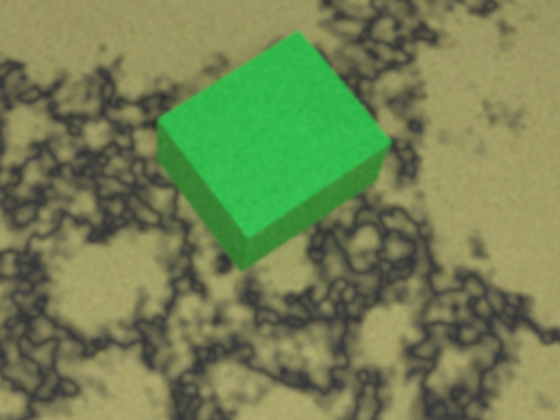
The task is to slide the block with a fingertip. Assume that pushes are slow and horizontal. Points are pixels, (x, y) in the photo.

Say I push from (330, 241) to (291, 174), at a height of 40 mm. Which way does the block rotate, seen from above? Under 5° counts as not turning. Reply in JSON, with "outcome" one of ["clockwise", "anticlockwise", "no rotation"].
{"outcome": "no rotation"}
